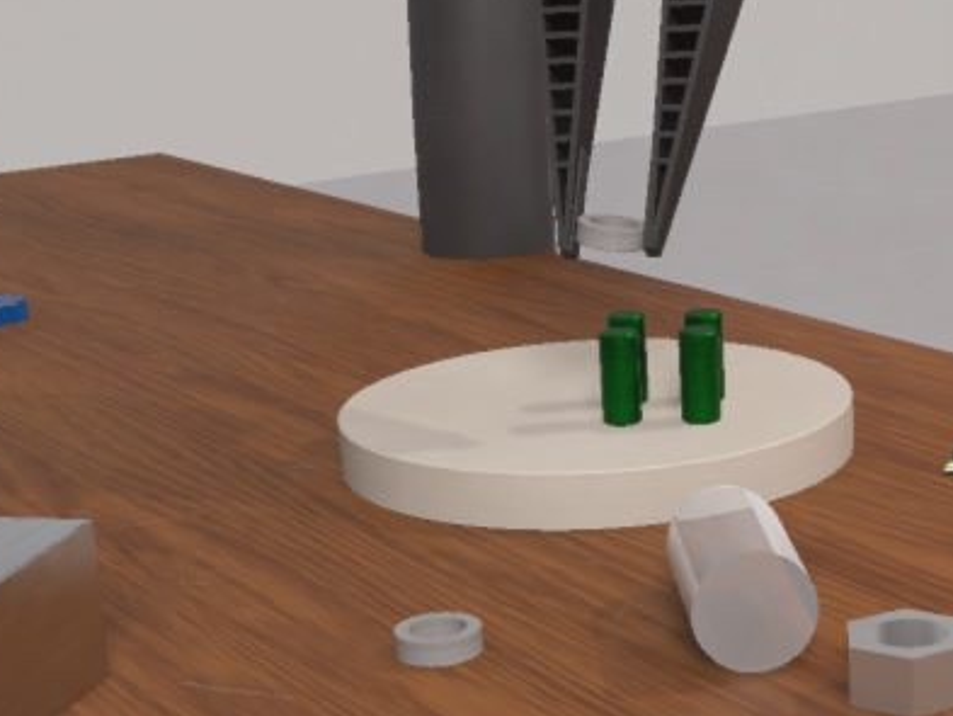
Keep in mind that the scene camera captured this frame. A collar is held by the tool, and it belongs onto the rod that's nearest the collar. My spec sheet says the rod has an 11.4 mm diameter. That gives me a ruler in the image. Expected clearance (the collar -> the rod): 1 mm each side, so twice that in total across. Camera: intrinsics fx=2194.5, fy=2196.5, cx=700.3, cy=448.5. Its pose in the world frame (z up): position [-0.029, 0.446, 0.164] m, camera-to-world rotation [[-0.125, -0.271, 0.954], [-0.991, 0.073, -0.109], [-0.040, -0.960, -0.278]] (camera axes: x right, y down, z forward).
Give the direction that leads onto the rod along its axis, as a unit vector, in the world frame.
[0.00, 0.00, -1.00]
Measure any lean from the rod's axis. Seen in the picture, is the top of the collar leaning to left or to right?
right
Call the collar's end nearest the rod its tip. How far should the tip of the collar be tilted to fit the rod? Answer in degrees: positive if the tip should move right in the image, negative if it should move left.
+9°
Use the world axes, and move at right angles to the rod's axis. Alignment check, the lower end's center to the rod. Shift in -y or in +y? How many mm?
0.7 mm -y
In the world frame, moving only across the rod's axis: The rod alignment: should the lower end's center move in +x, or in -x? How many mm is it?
Can't tell exactly from this view: somewhere between 9.0 mm -x and 3.0 mm +x. A closer look or another angle would help.
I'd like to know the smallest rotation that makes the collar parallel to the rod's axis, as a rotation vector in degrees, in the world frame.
[-9, 3, 0]
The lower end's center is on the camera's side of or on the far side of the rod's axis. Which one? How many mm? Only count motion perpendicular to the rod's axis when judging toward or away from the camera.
Hard to tell from this view: probably between 10.0 mm to the camera's side and 3.0 mm to the far side. A closer look or another angle would help.
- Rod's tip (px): [618, 331]
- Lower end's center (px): [611, 243]
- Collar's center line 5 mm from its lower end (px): [613, 226]
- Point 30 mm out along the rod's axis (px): [612, 225]
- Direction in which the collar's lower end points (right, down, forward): [-0.12, 0.95, 0.30]
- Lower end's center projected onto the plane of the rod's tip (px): [616, 332]
